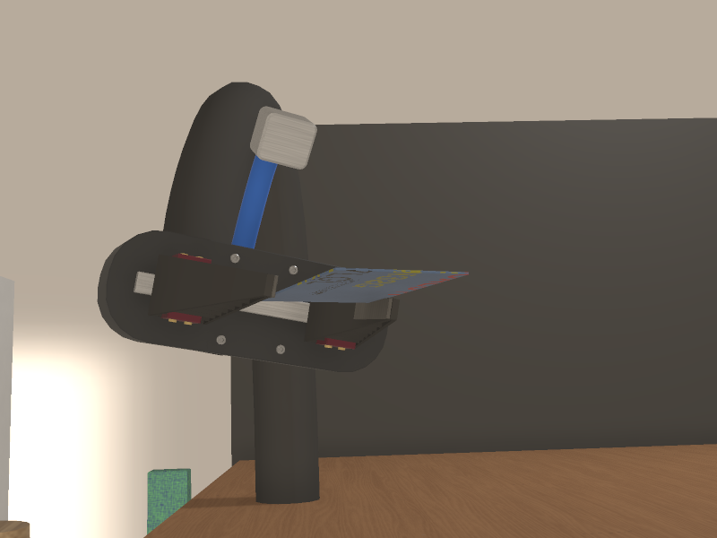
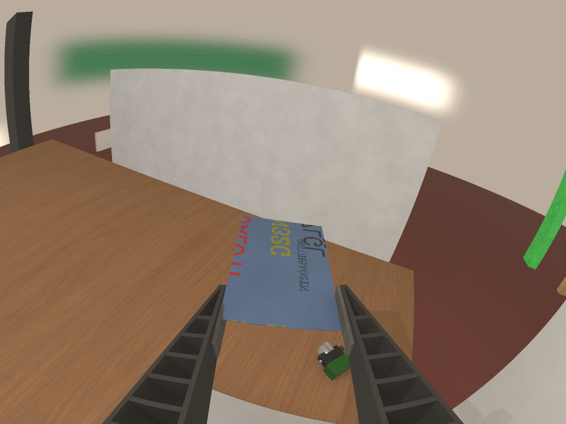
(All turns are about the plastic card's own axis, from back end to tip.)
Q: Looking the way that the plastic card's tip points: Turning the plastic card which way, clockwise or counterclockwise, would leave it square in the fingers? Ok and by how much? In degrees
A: Counterclockwise, 9°
